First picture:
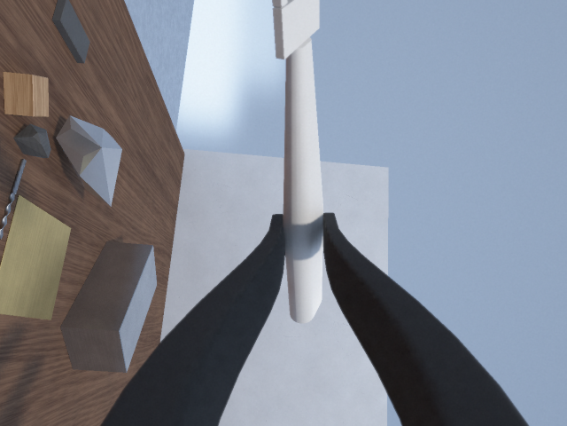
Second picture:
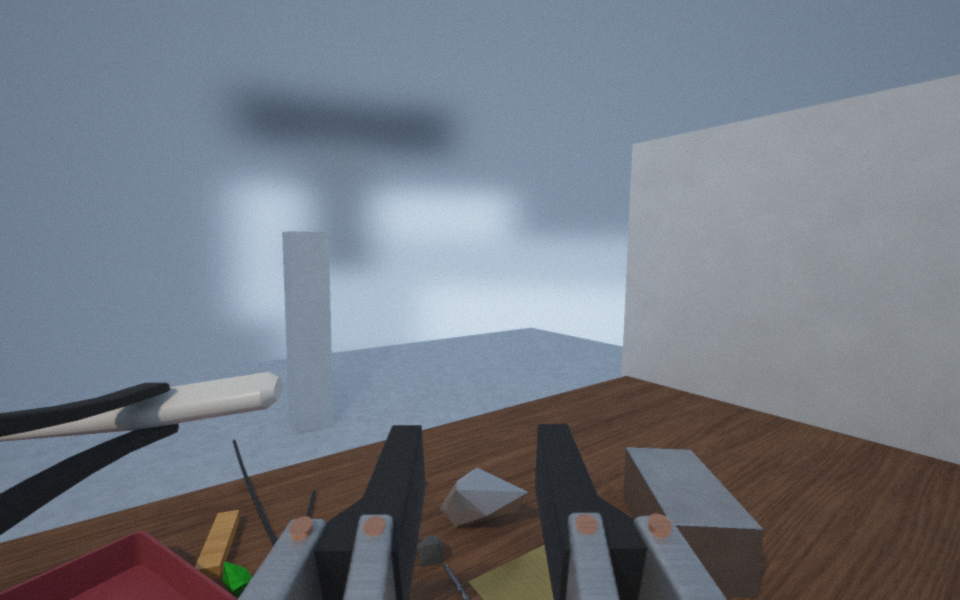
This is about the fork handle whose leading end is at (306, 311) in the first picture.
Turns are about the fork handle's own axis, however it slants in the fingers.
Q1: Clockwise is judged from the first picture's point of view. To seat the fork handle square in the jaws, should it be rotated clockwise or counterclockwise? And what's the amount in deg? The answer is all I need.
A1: 26° counterclockwise

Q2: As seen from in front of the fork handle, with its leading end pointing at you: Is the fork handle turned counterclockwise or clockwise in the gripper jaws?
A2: counterclockwise

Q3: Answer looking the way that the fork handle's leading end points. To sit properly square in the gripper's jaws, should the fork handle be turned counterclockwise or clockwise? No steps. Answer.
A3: counterclockwise

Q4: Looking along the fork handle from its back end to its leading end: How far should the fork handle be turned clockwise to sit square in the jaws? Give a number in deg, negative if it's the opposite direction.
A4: -26
